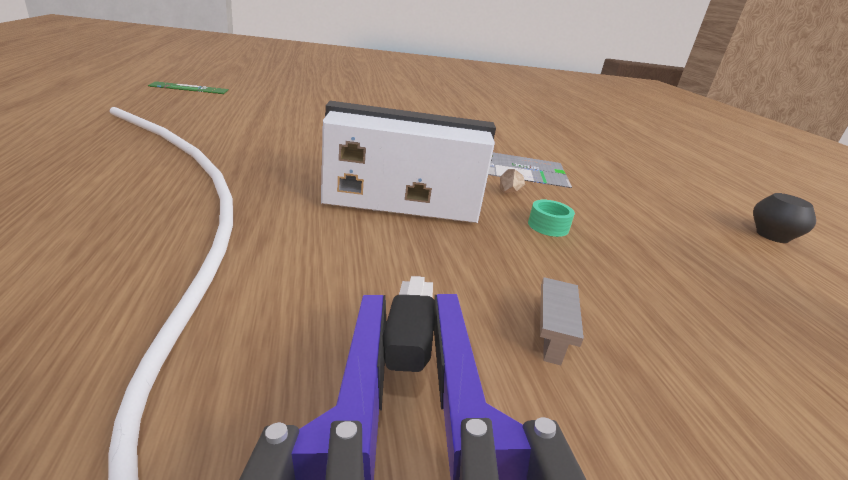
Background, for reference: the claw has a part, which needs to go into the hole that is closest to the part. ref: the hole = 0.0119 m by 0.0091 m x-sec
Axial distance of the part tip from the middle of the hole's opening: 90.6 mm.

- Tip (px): [417, 289]
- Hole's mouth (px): [418, 194]
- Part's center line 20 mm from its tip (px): [412, 316]
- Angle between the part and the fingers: 7°
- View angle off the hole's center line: 24°
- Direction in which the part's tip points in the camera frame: [0.08, -0.36, 0.93]
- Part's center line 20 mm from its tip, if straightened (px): [416, 322]
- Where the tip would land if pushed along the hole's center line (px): [421, 194]
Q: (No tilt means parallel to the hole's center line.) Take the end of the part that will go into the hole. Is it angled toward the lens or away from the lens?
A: Away from the lens
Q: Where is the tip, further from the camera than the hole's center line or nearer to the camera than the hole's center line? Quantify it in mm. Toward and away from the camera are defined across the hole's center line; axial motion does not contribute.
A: 0 mm
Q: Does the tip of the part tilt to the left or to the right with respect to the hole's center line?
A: Right
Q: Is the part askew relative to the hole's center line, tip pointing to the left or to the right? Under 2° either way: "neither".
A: Right
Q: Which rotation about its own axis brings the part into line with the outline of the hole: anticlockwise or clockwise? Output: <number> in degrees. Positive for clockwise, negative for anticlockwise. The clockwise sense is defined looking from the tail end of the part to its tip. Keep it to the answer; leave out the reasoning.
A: 7
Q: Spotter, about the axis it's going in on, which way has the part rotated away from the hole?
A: Counterclockwise
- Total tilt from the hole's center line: 9°
